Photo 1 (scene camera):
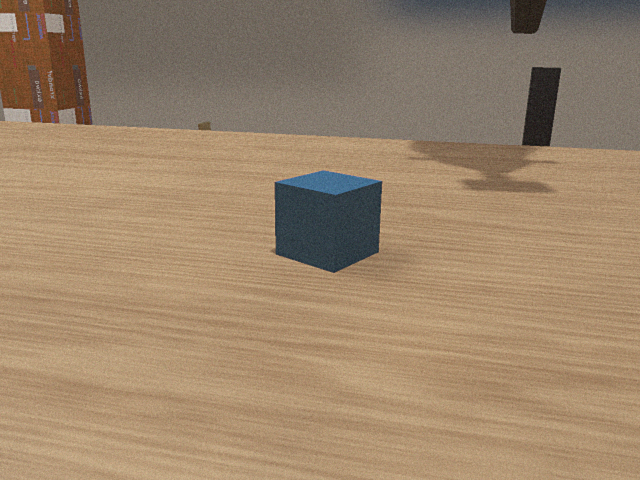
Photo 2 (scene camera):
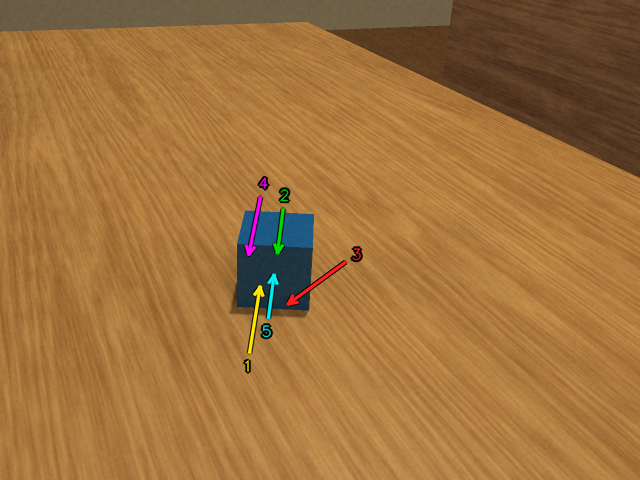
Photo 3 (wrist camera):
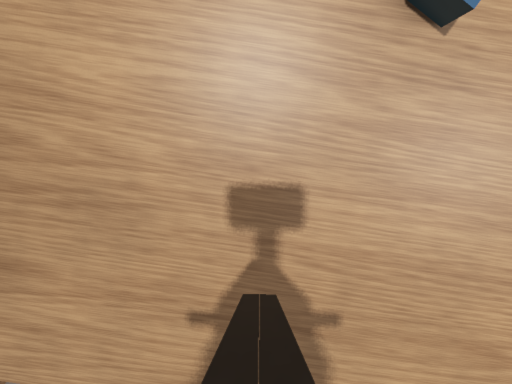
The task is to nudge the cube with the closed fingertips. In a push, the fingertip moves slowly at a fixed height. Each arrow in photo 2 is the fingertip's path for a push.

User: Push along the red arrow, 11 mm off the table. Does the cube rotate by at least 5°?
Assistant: Yes
